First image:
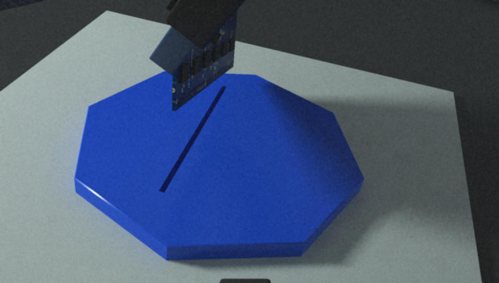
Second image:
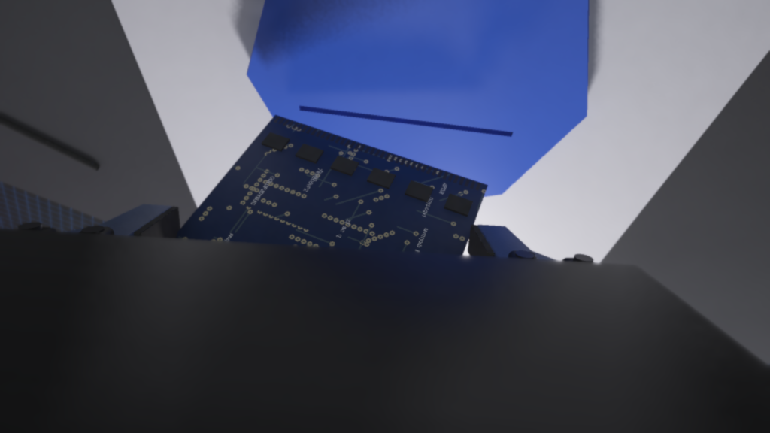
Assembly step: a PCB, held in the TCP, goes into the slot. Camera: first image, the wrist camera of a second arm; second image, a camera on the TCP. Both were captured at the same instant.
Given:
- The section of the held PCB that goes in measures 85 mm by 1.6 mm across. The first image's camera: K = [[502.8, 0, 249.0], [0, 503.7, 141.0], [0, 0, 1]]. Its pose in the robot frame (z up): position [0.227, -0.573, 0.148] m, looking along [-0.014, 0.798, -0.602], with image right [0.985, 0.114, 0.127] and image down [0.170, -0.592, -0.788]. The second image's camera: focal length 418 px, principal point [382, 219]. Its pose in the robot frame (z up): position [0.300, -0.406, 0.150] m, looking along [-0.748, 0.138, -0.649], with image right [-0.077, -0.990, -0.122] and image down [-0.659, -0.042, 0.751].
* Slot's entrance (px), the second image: [404, 121]
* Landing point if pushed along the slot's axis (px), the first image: [204, 120]
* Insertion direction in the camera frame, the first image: [-0.13, 0.79, 0.60]
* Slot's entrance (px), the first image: [197, 131]
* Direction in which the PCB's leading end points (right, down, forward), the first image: [-0.08, 0.93, 0.35]
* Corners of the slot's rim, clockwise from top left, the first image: [221, 86], [226, 87], [165, 190], [159, 188]
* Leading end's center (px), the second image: [376, 149]
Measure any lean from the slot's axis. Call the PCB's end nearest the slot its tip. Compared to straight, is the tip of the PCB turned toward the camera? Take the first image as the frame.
Yes
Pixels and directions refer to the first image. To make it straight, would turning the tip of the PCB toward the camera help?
No
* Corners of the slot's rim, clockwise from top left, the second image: [302, 105], [509, 131], [508, 136], [302, 110]
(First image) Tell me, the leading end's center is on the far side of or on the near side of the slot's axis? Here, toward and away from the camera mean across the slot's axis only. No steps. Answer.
Far side
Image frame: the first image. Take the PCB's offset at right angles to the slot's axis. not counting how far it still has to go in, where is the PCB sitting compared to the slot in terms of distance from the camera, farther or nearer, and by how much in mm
farther, 9 mm
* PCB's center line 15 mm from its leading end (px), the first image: [209, 51]
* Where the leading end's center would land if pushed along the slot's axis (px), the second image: [382, 117]
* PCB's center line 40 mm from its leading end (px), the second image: [326, 233]
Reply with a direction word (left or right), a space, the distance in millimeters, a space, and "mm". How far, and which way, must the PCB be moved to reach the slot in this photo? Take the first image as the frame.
left 3 mm
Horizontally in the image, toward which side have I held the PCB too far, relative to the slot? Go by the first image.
The right.
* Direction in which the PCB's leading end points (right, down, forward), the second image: [0.39, -0.76, 0.52]
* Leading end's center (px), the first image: [208, 85]
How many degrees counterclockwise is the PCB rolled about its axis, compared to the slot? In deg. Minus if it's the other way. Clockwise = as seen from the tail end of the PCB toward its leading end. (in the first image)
0
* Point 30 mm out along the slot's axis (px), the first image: [202, 73]
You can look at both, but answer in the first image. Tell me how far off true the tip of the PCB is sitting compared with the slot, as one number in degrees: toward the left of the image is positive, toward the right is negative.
-2°
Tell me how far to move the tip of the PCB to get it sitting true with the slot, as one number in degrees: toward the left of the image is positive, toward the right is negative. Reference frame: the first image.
2°
